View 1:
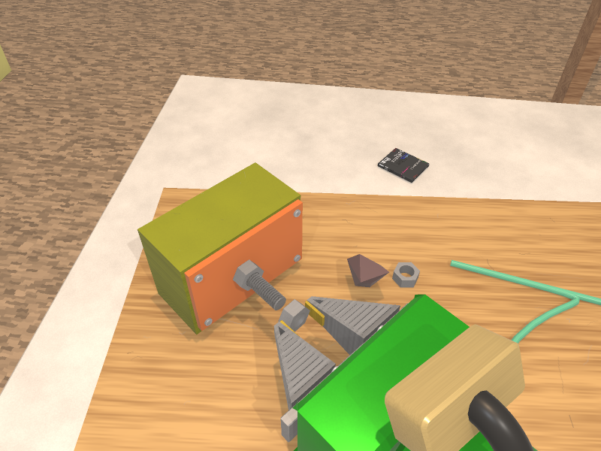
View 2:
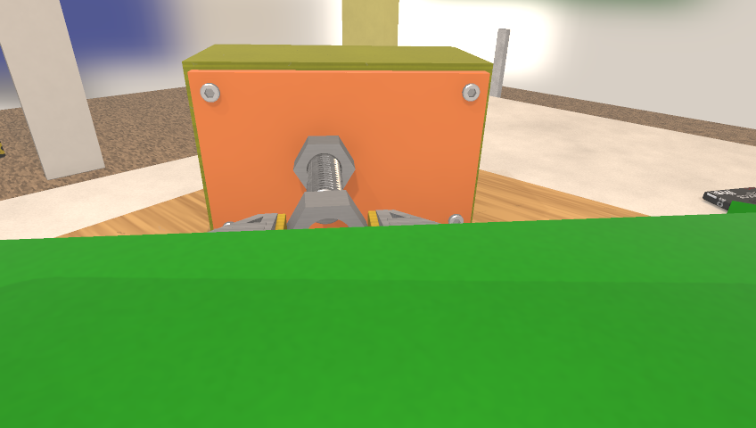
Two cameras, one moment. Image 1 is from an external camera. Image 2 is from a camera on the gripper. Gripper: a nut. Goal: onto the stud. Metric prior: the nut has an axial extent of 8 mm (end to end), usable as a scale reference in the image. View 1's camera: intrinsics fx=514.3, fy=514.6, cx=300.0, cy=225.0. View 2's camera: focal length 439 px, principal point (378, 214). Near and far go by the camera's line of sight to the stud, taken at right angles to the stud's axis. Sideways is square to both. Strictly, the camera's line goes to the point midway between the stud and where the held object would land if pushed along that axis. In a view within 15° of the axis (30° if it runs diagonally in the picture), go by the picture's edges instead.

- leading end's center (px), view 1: (289, 311)
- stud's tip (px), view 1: (280, 304)
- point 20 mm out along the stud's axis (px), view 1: (303, 325)
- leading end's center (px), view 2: (326, 222)
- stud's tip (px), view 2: (325, 207)
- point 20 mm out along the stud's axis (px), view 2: (326, 250)
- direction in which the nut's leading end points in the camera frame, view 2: [-0.17, -0.44, 0.88]
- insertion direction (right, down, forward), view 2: [-0.12, -0.45, 0.88]
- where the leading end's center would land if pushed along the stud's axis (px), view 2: (326, 208)
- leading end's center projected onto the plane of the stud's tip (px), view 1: (280, 304)

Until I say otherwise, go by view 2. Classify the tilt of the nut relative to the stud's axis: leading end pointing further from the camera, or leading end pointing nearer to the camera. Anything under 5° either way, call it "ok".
ok

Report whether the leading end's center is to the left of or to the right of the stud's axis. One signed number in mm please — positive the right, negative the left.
0.2
